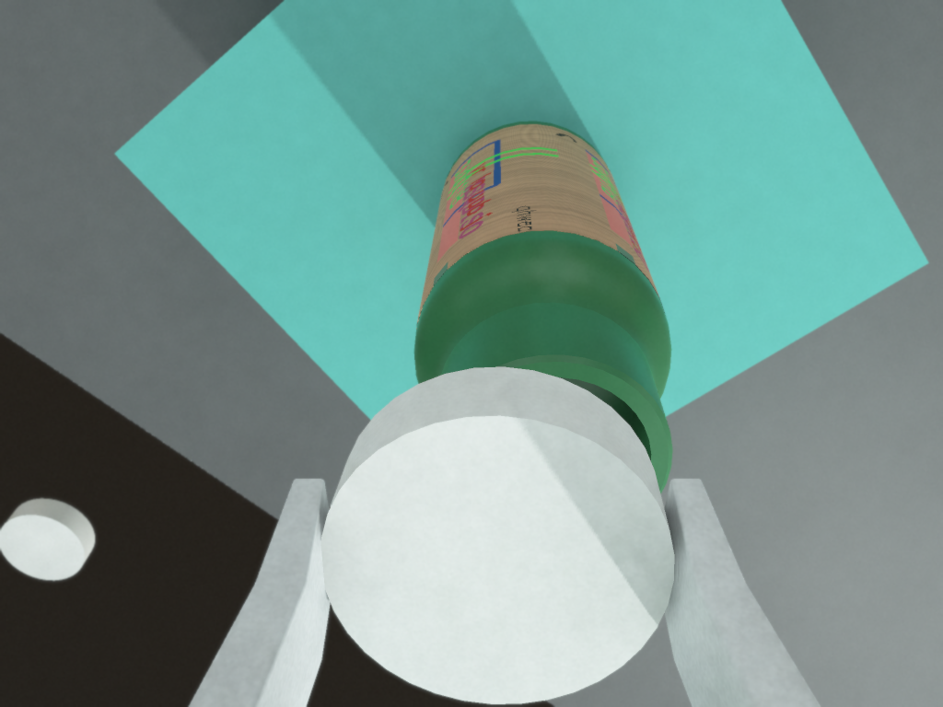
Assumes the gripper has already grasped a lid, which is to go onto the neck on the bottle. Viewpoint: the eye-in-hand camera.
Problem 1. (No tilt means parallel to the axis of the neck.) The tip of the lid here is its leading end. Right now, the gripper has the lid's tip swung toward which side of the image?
Right
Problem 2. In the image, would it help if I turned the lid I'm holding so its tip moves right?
No
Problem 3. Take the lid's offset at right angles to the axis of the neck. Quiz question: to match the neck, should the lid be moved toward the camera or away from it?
Away from it
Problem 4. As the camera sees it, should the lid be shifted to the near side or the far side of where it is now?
the far side
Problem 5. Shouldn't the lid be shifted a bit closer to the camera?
No
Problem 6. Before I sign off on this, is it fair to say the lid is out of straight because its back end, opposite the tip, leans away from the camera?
No
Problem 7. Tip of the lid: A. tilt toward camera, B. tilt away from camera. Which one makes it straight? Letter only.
A
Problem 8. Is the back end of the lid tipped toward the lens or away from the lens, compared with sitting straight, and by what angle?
Toward the lens, 5°
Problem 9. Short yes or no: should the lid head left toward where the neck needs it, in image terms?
No
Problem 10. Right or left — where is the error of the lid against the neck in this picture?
Left
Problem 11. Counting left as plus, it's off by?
8.1 mm
